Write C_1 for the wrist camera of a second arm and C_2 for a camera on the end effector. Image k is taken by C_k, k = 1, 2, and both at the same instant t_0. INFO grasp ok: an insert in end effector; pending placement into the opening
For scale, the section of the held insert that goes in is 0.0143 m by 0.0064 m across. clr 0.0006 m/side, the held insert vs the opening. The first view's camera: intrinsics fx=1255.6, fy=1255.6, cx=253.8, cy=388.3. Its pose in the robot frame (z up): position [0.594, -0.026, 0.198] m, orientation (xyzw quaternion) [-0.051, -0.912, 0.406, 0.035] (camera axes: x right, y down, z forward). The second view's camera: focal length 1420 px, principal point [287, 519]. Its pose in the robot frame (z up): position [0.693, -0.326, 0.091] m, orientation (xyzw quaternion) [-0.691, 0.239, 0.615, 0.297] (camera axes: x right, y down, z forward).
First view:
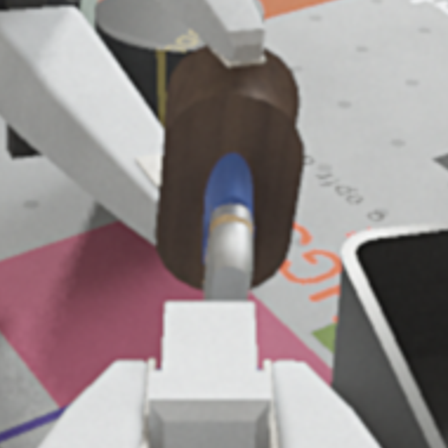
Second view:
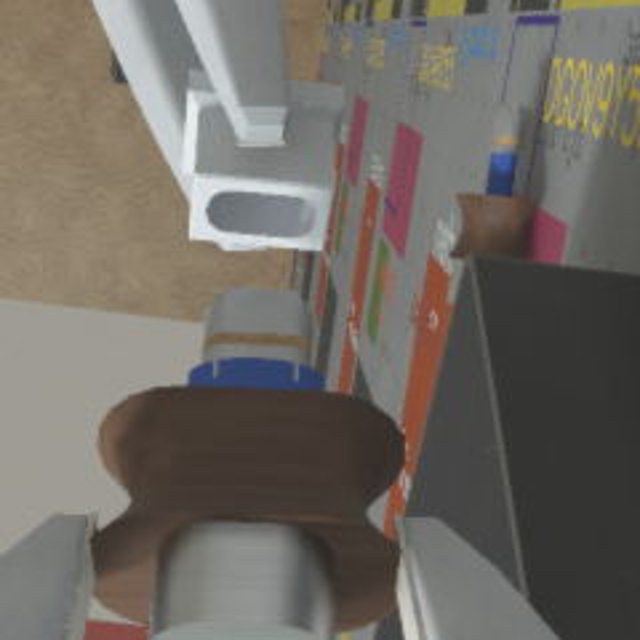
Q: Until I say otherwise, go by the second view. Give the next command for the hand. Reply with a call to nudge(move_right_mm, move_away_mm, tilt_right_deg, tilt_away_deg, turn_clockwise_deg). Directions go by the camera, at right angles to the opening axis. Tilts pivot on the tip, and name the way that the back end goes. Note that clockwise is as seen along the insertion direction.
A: nudge(0.1, -2.7, 2, 0, 5)
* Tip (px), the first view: [227, 297]
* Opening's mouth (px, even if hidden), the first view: [209, 359]
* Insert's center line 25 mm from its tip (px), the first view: [228, 205]
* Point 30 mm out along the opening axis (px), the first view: [209, 242]
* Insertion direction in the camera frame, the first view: [0.03, 0.63, -0.78]
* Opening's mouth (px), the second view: [261, 214]
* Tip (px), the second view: [259, 302]
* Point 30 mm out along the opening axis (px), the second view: [260, 367]
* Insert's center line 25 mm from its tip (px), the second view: [252, 442]
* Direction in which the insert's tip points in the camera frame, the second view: [0.02, -0.78, 0.62]
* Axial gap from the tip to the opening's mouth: 1.51 cm
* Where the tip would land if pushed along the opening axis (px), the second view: [260, 229]
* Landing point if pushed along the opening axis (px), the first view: [229, 360]
